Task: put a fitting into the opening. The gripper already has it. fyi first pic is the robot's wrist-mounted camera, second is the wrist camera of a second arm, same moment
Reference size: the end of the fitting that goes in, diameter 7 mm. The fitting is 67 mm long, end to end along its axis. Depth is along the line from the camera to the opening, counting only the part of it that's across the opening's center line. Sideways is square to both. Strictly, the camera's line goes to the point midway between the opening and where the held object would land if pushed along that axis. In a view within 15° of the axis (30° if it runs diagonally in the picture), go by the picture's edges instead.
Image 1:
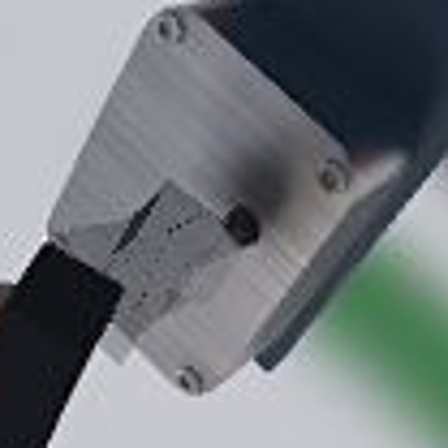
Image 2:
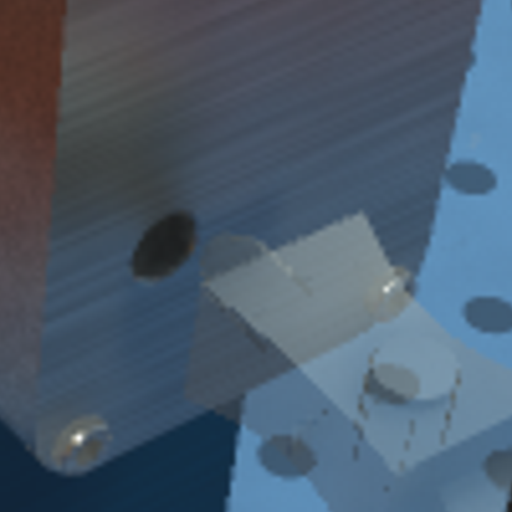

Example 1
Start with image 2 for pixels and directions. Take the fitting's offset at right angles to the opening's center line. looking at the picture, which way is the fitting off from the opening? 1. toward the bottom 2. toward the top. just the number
2

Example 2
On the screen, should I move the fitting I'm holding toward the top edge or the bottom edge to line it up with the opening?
bottom

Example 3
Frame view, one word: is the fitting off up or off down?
up

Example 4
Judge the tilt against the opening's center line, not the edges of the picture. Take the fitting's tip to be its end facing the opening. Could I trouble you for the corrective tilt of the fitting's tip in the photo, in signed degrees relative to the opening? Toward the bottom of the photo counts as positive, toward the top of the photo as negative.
+2°
